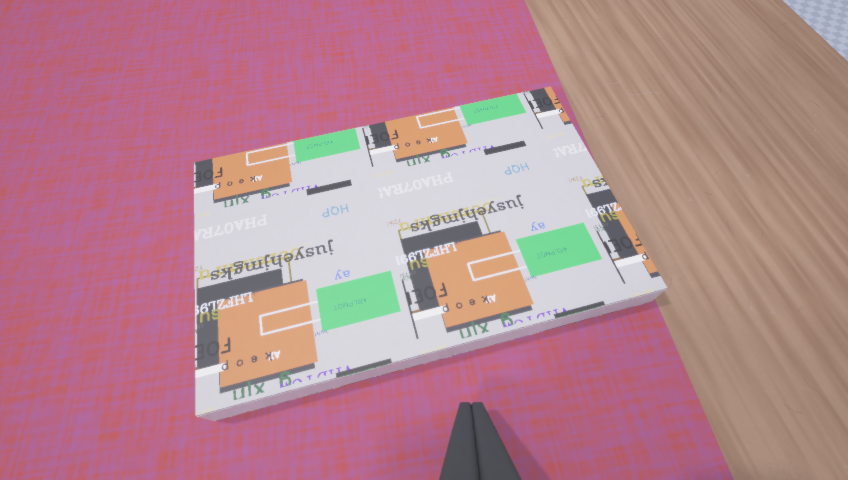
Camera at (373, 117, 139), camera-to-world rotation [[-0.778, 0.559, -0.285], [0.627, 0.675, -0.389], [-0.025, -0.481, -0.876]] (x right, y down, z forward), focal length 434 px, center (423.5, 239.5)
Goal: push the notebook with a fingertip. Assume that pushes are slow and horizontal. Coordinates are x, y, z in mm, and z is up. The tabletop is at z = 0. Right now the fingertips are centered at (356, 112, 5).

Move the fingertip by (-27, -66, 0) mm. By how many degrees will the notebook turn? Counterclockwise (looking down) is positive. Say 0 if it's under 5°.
0
